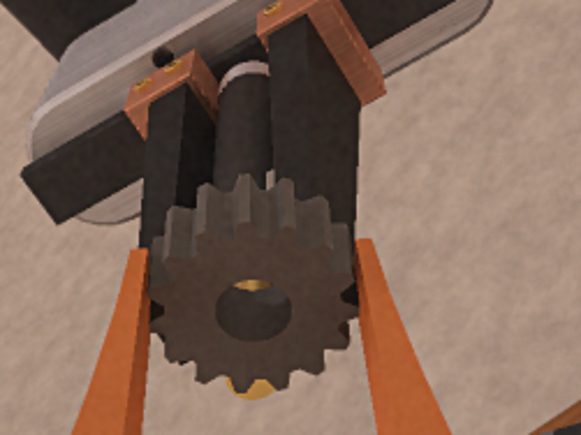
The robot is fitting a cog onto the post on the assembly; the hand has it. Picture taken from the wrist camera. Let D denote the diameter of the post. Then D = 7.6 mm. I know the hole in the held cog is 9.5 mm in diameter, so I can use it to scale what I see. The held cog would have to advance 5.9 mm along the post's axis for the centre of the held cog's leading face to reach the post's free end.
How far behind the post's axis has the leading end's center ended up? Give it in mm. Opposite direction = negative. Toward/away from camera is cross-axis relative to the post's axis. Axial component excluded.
-20.9
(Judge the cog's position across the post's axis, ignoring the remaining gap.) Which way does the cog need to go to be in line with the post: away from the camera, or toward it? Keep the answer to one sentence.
It needs to go away from the camera.
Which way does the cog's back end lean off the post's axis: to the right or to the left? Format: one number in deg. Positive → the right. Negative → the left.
0
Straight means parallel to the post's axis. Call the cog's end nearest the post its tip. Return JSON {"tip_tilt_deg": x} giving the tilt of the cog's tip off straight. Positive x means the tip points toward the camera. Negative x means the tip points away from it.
{"tip_tilt_deg": 9}
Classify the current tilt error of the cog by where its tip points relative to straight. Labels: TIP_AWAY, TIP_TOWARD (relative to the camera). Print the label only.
TIP_TOWARD
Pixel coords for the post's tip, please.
[252, 376]
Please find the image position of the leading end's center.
[253, 260]
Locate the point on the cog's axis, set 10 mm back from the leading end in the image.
[253, 306]
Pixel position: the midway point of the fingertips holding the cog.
[253, 270]
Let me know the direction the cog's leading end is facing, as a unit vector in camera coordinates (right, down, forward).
[-0.07, -0.53, 0.85]
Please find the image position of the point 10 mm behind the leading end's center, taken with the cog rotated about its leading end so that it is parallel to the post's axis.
[253, 295]
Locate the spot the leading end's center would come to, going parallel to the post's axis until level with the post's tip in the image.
[253, 241]
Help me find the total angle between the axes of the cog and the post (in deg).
9 degrees
